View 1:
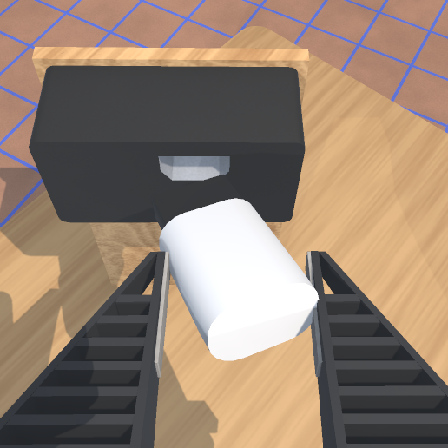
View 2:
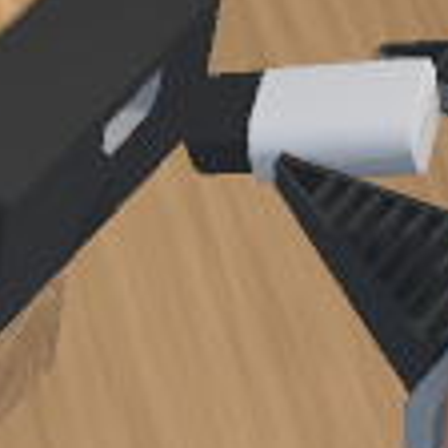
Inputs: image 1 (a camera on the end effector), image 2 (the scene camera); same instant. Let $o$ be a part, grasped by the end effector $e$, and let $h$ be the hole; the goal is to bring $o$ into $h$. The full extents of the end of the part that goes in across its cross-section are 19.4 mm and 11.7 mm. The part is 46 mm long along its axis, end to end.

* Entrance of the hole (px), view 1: [194, 168]
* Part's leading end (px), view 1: [190, 202]
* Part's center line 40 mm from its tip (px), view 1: [253, 303]
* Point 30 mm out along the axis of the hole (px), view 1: [191, 265]
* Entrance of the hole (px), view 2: [131, 116]
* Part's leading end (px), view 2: [201, 130]
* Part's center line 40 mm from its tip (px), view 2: [396, 117]
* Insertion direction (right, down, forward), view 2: [-0.78, -0.54, 0.31]
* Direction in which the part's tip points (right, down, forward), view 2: [-0.89, 0.00, 0.45]
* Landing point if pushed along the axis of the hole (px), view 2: [134, 89]
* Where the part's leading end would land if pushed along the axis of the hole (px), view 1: [192, 151]
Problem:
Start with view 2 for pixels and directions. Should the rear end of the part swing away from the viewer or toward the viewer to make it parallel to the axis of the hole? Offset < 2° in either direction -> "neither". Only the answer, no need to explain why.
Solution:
Away
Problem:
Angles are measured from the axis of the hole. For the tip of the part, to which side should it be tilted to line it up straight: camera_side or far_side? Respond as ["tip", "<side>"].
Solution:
["tip", "camera_side"]
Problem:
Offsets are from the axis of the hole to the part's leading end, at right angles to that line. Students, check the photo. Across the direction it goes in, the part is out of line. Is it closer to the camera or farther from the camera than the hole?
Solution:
Closer
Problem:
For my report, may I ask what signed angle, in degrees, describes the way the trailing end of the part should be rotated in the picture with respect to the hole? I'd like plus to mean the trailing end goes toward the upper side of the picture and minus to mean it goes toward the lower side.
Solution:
-32°
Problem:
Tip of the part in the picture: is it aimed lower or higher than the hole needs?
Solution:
lower
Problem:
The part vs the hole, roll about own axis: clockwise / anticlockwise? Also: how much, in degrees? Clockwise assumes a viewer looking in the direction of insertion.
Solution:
Anticlockwise, 1°
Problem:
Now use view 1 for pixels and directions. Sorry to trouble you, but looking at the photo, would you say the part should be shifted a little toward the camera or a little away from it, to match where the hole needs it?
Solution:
away
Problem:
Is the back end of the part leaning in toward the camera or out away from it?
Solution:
toward
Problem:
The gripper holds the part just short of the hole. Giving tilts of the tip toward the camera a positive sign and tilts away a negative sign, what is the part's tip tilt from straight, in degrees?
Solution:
-26°
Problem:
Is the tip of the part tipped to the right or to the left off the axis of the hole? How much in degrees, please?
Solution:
Left, 20°
